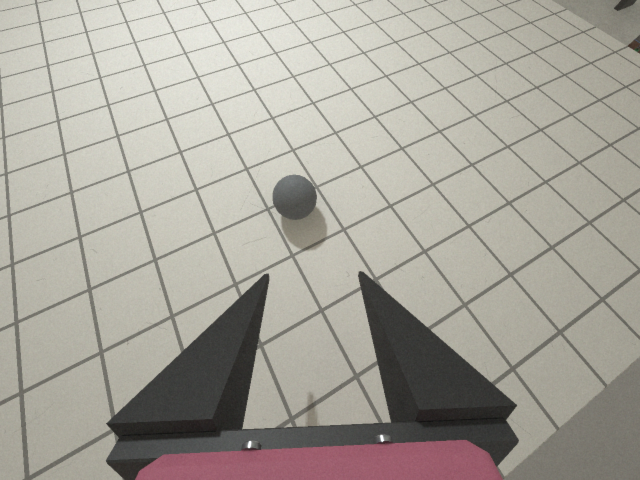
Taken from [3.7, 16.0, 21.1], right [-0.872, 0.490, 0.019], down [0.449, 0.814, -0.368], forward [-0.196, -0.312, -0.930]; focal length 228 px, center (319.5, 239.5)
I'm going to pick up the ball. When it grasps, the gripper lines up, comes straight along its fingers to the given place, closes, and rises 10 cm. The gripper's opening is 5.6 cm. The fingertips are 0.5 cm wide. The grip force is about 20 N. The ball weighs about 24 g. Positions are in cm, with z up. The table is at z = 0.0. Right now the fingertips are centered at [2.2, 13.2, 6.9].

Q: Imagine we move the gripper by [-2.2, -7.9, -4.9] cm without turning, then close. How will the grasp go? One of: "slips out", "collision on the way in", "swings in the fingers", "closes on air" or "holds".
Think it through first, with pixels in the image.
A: Open fingertips: [265, 204] and [324, 203]
Their height above the table: 2.0 cm
Way in: clear.
The fingers overlap it by 1.7 cm from their tips.
Width at the pads: 4.0 cm
Once gripped, the pads press on it about 10° from head-on.
Weight: about 24 g
Center of mass: [294, 197]
The pads can hold that.
Answer: holds
